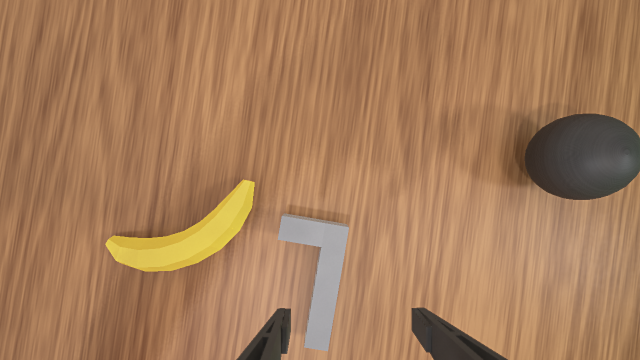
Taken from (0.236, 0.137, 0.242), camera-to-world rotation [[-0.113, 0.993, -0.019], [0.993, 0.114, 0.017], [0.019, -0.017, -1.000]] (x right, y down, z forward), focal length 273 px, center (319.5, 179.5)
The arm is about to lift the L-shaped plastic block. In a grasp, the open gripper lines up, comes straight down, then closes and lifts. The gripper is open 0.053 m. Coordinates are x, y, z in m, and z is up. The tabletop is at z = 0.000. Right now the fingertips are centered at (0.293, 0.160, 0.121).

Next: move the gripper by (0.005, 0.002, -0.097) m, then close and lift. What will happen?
The fingers miss it, and close on air.

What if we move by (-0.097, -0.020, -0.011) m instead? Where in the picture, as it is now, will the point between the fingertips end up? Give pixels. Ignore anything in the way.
(329, 103)

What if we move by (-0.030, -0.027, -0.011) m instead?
(299, 239)
